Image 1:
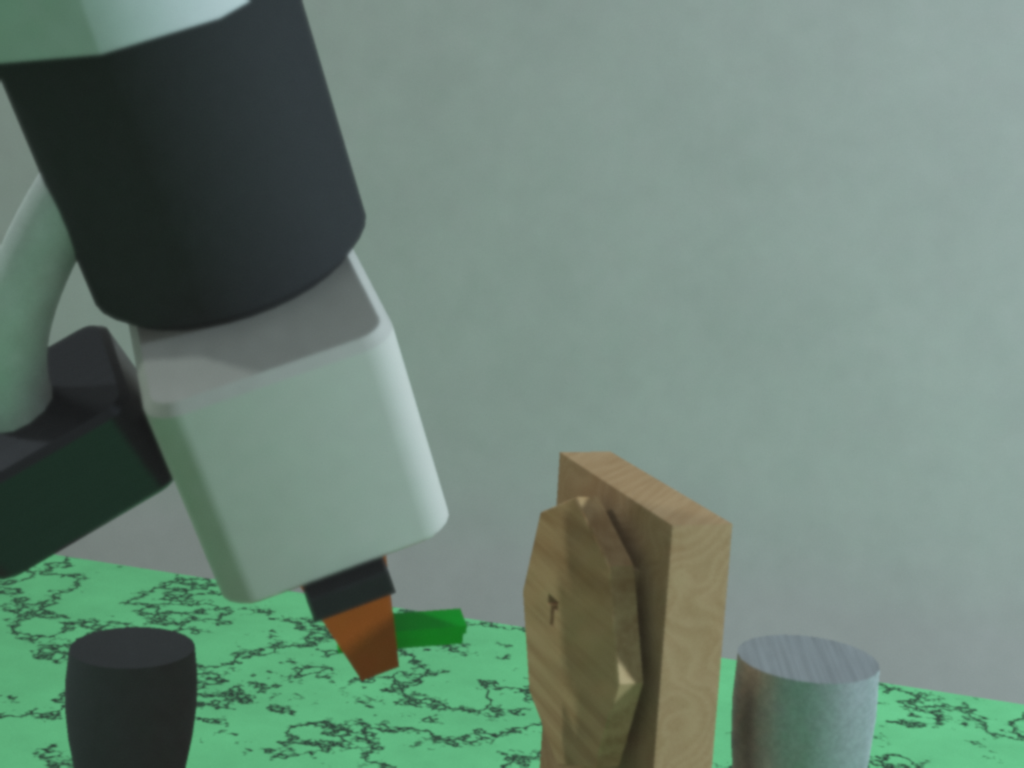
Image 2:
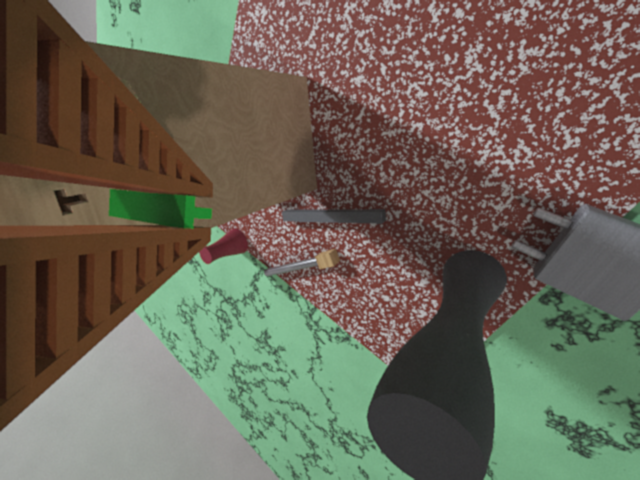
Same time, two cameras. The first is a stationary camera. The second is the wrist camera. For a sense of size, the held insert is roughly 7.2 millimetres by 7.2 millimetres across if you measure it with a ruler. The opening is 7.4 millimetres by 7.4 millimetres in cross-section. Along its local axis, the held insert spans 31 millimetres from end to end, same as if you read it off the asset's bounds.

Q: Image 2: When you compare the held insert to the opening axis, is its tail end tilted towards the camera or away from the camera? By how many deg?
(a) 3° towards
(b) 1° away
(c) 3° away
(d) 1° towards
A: c

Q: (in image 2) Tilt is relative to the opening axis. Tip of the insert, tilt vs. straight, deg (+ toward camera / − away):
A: 3°

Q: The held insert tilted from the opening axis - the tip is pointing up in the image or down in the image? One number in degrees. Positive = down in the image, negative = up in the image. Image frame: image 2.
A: -1

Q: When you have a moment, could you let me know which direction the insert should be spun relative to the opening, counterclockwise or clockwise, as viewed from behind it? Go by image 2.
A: Counterclockwise

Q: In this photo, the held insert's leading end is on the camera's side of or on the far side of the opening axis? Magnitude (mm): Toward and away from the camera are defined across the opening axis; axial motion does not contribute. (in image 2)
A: 4 mm to the far side
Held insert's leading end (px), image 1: (462, 628)
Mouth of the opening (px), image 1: (552, 611)
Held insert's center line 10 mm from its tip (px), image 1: (422, 631)
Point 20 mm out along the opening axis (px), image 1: (475, 615)
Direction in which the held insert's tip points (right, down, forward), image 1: [0.96, -0.03, 0.27]
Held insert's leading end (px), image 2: (123, 203)
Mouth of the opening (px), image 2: (73, 200)
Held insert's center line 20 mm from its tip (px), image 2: (169, 209)
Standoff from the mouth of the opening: 23 mm
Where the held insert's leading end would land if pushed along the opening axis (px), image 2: (87, 200)
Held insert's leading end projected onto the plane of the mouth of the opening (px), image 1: (550, 624)
